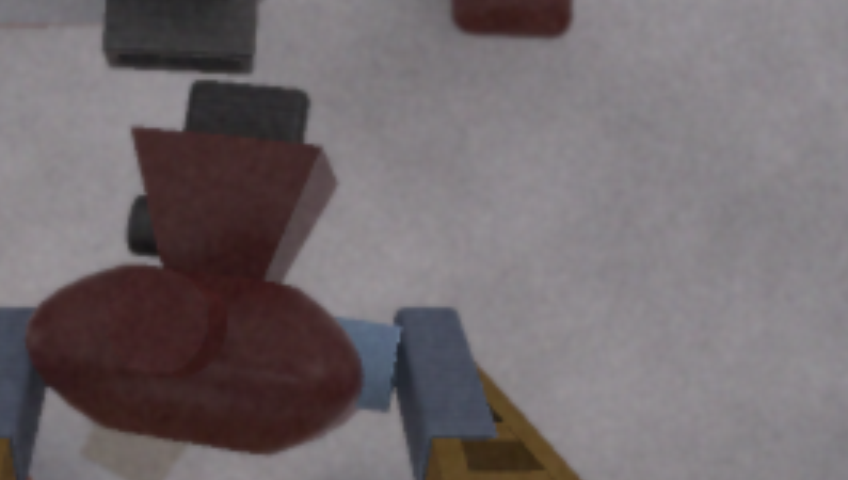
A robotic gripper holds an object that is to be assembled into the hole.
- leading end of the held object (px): (251, 88)
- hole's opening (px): (178, 63)
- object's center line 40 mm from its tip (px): (205, 379)
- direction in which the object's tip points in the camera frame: [0.15, -0.99, 0.01]
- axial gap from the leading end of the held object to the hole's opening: 4 mm
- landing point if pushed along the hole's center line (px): (252, 58)
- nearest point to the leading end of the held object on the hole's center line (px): (176, 92)

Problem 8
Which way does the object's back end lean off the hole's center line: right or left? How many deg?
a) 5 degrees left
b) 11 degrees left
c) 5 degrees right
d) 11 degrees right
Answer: a

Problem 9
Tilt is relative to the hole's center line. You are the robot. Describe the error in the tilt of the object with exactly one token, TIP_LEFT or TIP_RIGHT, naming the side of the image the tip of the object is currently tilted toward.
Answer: TIP_RIGHT

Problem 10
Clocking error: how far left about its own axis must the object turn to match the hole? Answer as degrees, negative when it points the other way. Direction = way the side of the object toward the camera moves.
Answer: -12

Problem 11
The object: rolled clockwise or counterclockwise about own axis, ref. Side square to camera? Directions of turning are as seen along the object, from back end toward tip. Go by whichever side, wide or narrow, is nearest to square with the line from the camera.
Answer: counterclockwise

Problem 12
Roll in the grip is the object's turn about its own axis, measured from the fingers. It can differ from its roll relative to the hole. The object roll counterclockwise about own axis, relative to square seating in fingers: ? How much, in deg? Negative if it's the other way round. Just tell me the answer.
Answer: 12

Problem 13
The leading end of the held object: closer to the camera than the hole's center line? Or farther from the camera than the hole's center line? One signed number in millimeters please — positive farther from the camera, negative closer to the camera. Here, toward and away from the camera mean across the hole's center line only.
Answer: -5

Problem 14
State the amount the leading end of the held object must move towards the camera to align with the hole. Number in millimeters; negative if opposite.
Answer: -5

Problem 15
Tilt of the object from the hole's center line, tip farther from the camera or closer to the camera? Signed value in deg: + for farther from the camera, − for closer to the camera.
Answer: 0

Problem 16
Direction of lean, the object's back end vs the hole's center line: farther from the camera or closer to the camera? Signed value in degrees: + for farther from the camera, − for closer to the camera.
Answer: 0
